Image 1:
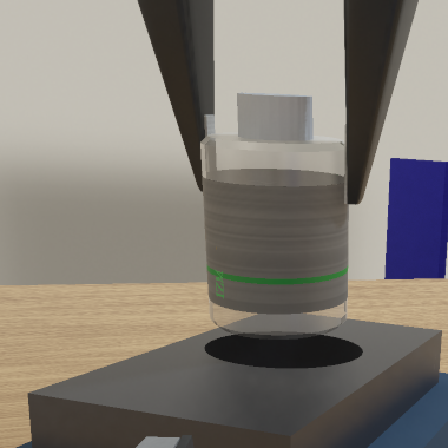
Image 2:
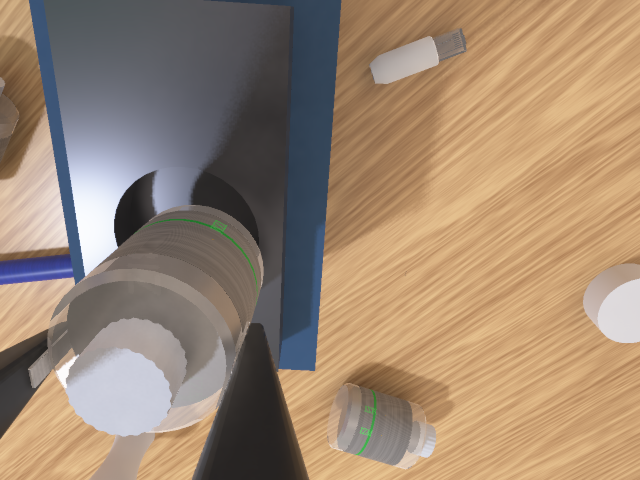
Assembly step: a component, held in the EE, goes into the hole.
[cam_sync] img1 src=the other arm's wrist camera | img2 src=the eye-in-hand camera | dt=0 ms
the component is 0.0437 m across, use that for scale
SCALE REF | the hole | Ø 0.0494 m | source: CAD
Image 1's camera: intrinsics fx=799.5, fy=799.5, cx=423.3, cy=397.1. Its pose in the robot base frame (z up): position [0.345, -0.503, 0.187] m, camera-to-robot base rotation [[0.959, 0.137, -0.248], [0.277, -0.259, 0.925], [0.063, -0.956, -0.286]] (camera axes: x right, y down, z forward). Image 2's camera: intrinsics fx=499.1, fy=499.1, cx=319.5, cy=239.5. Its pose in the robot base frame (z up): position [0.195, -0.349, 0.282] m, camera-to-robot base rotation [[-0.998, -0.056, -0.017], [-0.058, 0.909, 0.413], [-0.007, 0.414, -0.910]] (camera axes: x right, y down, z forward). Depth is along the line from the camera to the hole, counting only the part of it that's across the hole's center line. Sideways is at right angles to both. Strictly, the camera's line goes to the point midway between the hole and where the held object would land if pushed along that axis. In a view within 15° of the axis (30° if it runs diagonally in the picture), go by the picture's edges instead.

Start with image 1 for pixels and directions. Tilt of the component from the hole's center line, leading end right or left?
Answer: Right
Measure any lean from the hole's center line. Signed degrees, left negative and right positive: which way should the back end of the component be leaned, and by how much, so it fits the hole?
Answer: +2°
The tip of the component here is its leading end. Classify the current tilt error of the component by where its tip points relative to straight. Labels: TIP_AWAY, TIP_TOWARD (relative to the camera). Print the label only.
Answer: TIP_AWAY
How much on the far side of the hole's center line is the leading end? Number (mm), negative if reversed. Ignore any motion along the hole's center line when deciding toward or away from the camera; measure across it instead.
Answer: 9
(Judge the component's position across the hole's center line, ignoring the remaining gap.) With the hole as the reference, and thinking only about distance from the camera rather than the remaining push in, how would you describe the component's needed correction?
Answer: Closer to the camera
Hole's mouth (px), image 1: (285, 348)
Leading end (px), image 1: (279, 320)
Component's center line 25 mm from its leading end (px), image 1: (278, 243)
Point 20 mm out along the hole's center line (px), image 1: (285, 285)
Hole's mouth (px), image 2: (186, 236)
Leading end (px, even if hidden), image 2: (199, 266)
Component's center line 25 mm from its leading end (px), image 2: (178, 299)
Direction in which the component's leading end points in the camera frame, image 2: [0.01, -0.33, 0.94]
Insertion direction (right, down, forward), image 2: [0.01, -0.41, 0.91]
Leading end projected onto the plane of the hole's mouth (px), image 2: (203, 256)
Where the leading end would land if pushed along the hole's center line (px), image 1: (279, 341)
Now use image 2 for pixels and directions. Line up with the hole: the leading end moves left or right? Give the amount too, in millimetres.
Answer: 8 mm left
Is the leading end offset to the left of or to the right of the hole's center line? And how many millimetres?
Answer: 8 mm right
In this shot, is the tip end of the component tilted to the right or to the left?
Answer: It's tilted to the right.
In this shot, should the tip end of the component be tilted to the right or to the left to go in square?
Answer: It should be tilted to the left.
